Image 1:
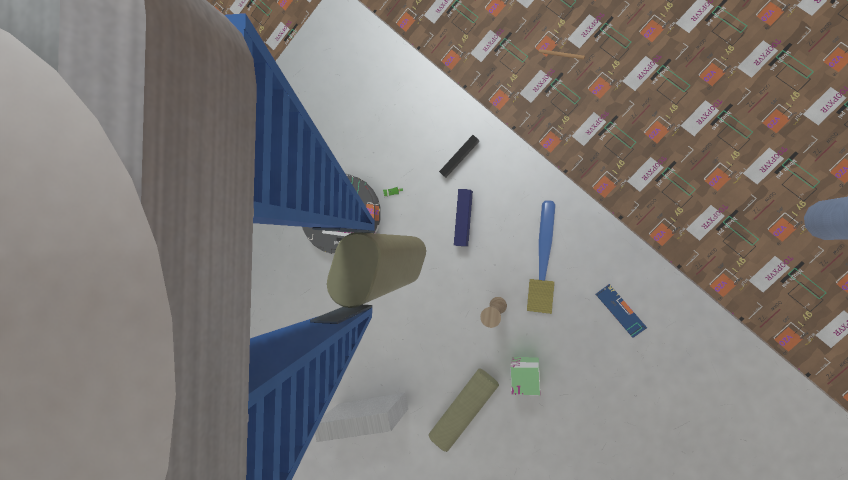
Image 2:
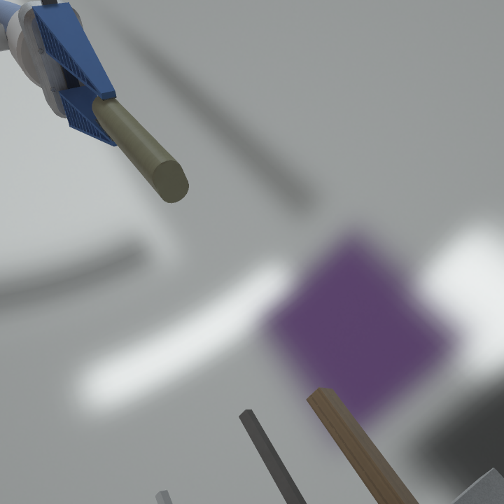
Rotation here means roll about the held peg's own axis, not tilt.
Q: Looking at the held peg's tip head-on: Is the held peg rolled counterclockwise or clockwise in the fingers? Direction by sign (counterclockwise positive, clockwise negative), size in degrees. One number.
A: 16.1
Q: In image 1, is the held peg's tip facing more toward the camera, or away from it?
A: away
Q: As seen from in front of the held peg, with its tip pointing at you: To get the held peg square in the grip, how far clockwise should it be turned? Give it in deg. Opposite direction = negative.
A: 16.1
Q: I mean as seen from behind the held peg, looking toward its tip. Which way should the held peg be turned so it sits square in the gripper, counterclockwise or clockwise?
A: counterclockwise
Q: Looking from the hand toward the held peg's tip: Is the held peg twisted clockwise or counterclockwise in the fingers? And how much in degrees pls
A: clockwise, 16.1°
